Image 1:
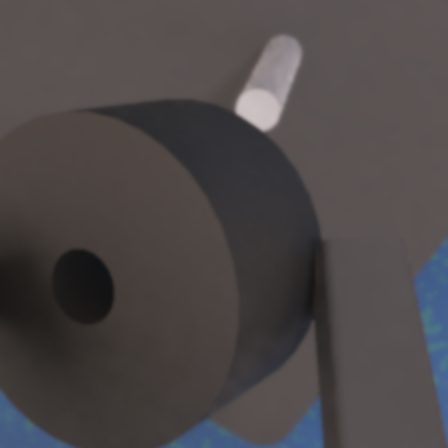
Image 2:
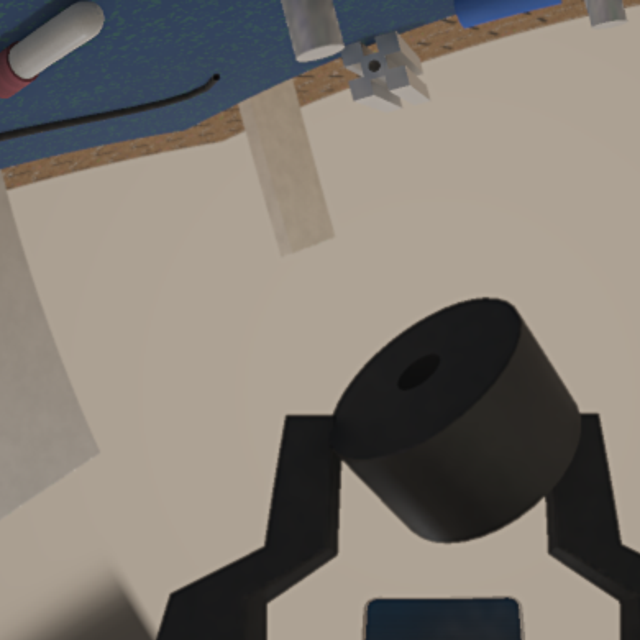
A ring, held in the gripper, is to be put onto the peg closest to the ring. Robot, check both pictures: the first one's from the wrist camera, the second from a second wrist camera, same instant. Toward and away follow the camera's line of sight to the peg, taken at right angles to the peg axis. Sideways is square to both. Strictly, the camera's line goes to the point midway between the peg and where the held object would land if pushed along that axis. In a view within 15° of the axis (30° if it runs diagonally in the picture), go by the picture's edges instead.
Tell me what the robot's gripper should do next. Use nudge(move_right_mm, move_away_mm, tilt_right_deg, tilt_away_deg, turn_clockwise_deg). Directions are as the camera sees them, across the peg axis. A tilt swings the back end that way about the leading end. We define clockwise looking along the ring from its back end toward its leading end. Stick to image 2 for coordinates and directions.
nudge(-1.8, 1.6, -21, -9, 0)
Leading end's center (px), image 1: [184, 248]
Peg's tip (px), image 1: [257, 110]
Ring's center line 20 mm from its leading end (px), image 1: [88, 284]
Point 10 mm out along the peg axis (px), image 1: [249, 129]
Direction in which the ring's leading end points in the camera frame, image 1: [0.54, -0.16, 0.83]
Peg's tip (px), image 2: [320, 53]
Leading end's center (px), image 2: [418, 371]
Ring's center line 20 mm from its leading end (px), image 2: [482, 452]
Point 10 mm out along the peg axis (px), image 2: [336, 113]
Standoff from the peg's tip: 52.6 mm
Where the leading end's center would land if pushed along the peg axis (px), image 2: [331, 47]
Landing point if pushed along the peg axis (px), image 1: [245, 117]

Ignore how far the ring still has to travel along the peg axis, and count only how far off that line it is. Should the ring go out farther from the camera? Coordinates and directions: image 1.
No
